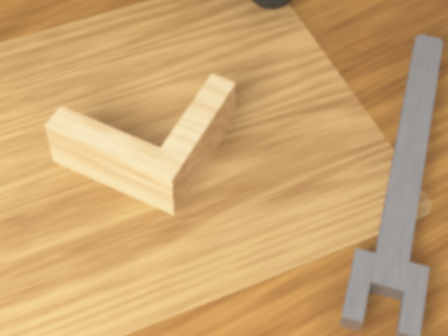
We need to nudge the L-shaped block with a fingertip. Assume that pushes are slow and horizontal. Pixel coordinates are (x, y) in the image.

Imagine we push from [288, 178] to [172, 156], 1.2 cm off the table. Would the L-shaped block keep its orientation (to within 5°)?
Yes.
